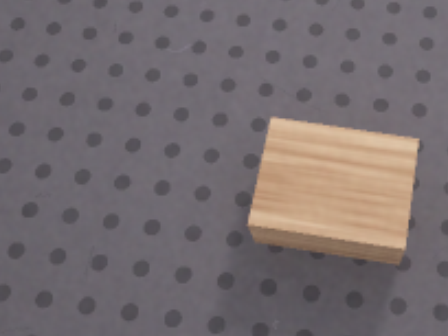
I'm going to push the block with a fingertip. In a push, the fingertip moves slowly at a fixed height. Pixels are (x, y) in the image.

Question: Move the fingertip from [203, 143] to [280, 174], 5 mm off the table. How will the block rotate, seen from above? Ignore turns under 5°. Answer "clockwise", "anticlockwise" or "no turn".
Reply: no turn

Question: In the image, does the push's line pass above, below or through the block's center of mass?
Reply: Through it

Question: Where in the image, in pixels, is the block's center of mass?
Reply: [335, 191]
